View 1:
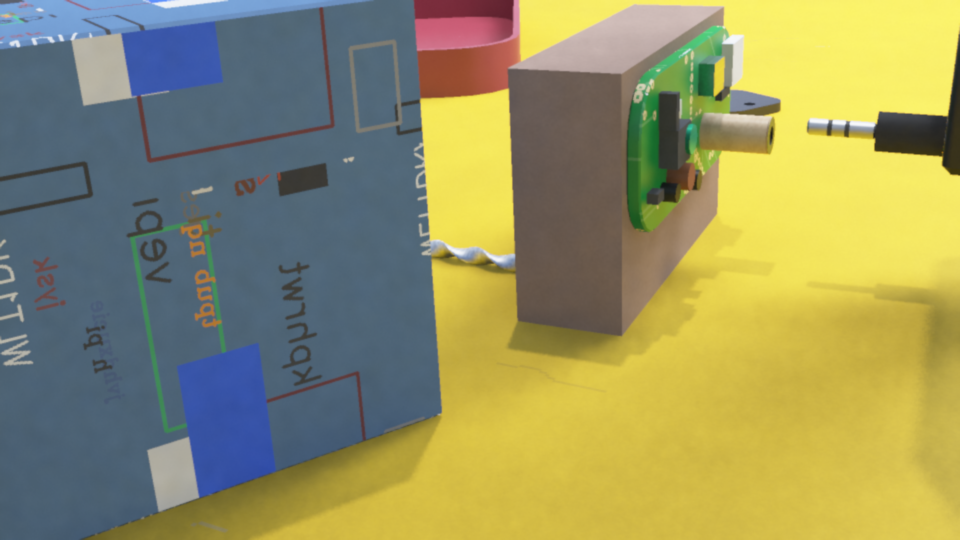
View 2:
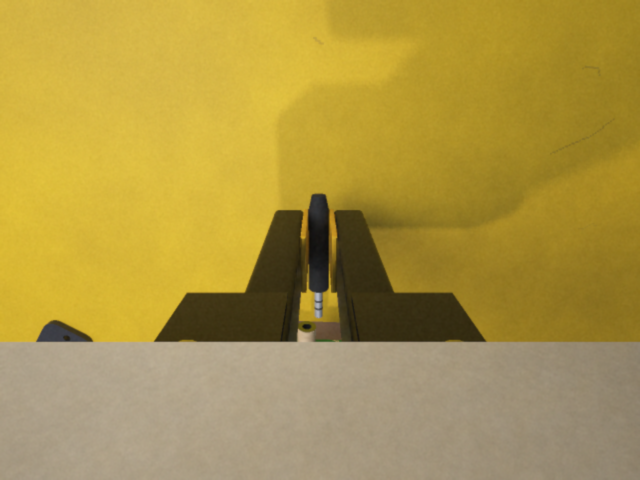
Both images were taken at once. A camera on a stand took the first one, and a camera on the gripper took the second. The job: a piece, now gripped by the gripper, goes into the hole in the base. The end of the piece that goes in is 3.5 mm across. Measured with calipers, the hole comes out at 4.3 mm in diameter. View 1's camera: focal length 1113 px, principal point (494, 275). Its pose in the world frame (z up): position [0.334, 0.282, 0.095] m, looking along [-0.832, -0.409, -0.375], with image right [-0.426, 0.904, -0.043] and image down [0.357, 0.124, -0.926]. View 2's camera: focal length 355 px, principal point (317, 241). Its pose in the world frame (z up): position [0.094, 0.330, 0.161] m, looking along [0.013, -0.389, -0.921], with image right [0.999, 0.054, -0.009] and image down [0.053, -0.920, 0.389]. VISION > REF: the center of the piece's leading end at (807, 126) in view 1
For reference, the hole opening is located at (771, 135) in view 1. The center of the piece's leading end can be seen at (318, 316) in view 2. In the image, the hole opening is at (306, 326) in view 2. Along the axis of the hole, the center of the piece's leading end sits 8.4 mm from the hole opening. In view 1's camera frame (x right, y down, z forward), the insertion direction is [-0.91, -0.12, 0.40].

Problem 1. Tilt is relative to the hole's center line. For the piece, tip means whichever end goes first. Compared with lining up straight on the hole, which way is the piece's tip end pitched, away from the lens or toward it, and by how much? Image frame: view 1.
Toward the lens, 2.4°
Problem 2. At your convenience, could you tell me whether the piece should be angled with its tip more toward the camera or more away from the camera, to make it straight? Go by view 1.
Away
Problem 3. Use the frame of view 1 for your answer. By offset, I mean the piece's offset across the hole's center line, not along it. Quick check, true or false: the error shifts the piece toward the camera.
True
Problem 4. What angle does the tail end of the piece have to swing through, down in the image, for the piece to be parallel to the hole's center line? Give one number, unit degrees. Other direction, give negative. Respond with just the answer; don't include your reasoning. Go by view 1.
-0.5
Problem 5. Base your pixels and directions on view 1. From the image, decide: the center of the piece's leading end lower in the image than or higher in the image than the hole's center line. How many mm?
higher, 2.5 mm
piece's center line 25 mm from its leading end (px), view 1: (933, 135)
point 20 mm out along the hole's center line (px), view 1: (865, 142)
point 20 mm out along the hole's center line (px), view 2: (308, 287)
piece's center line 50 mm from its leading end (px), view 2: (318, 203)
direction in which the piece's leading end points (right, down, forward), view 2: [0.00, 0.93, 0.37]
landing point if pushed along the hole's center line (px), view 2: (317, 332)
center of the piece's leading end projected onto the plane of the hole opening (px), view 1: (767, 123)
